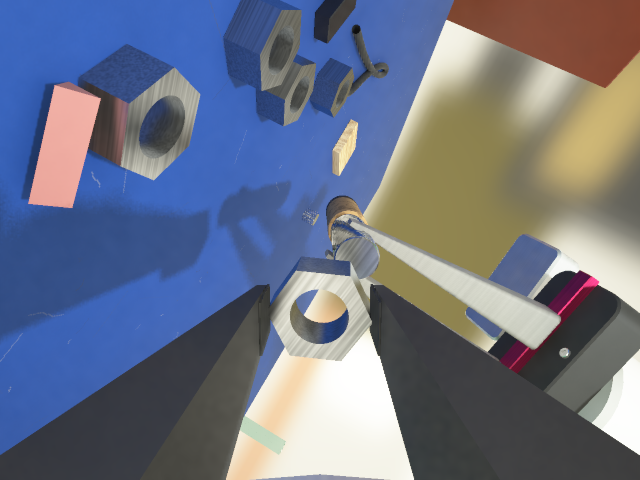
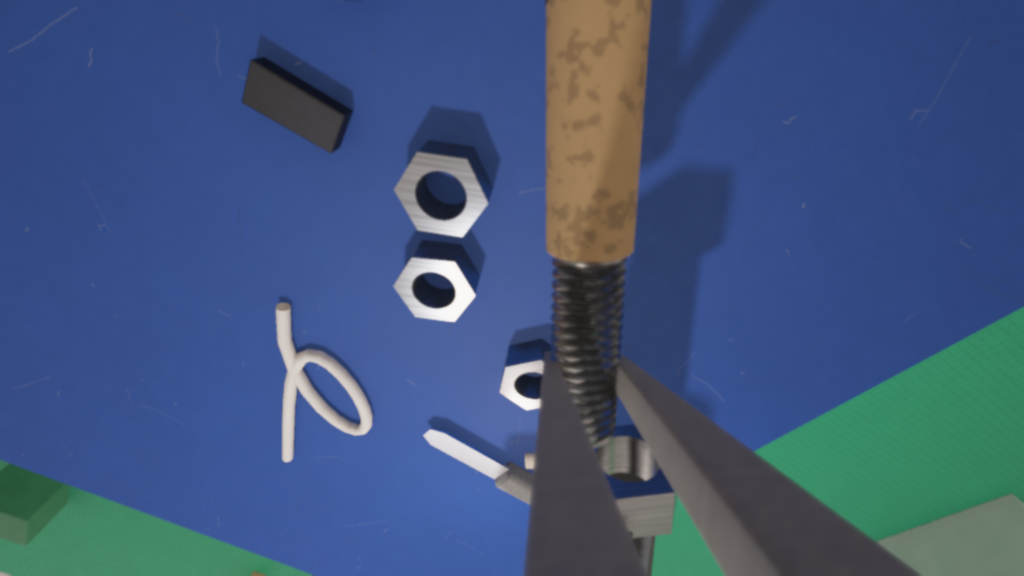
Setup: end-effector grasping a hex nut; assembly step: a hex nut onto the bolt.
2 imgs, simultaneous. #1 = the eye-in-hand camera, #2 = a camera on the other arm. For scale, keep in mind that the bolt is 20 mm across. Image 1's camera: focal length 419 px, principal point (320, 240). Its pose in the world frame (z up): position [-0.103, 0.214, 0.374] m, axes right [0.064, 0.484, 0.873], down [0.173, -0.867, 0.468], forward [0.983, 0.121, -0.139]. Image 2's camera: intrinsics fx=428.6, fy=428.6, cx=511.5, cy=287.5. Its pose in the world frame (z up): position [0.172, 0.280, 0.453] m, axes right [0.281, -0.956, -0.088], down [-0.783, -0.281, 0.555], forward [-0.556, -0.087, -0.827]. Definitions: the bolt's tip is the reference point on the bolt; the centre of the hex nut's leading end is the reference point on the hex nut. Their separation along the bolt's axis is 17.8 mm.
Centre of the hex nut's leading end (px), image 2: (627, 457)
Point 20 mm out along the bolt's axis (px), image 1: (361, 273)
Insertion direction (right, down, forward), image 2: [-0.03, -0.94, -0.33]
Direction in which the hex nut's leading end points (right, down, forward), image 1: [0.07, -0.25, 0.97]
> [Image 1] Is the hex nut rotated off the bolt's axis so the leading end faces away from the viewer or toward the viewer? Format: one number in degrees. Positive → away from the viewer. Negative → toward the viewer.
-1
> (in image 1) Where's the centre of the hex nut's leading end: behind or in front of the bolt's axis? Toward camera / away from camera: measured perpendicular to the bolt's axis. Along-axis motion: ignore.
Behind
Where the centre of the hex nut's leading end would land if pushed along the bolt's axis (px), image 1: (321, 282)
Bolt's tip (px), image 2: (582, 428)
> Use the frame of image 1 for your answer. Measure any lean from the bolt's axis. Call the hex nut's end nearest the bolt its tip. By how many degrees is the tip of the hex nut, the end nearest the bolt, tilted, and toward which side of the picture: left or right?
4° to the right
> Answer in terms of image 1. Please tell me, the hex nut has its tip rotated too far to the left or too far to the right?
Too far to the right.
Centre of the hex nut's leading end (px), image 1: (322, 298)
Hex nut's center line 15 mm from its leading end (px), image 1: (319, 314)
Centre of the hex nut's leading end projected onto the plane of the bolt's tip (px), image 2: (631, 412)
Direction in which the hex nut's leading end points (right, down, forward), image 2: [-0.08, -0.92, -0.38]
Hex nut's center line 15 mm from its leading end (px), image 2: (626, 491)
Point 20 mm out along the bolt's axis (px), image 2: (580, 479)
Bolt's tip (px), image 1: (356, 259)
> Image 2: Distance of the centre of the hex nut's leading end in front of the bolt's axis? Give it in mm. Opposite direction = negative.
-10.8
